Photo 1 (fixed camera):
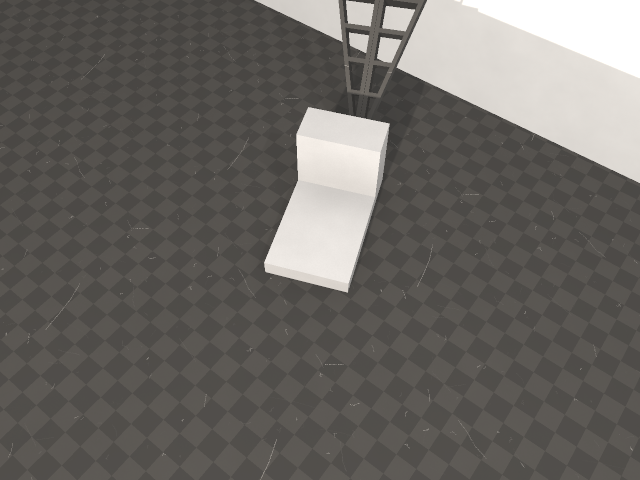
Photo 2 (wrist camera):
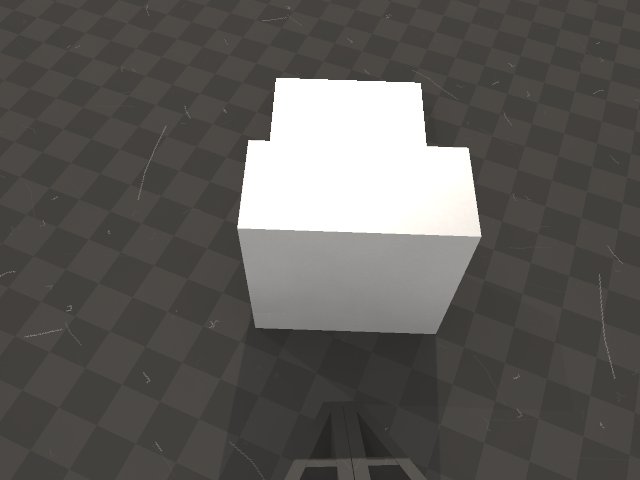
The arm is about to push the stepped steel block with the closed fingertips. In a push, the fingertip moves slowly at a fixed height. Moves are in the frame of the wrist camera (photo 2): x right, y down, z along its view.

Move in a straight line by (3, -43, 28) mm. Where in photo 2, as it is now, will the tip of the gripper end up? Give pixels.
(346, 263)

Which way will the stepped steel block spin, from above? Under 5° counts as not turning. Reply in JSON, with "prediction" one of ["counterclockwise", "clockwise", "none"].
{"prediction": "none"}

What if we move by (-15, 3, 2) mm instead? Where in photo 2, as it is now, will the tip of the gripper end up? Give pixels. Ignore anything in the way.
(287, 442)
